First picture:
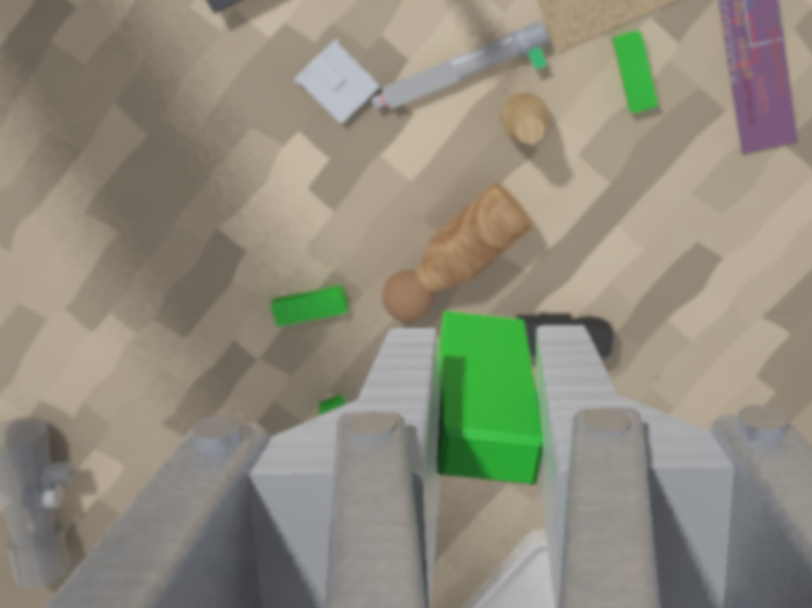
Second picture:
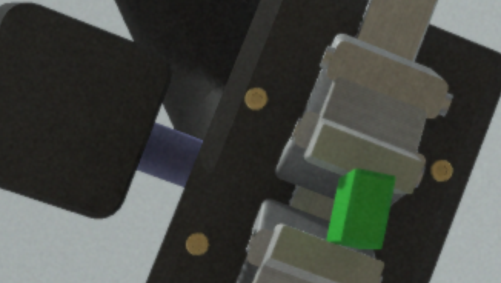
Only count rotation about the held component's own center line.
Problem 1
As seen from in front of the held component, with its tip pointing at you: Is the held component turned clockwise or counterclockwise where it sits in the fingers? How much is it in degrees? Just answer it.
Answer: 9° counterclockwise
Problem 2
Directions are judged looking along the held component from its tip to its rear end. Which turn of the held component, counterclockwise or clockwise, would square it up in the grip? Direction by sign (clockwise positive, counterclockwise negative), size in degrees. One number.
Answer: 9
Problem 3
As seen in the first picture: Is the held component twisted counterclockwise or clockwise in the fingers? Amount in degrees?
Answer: 9° clockwise
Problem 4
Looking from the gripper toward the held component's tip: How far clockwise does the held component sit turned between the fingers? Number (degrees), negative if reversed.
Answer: 9
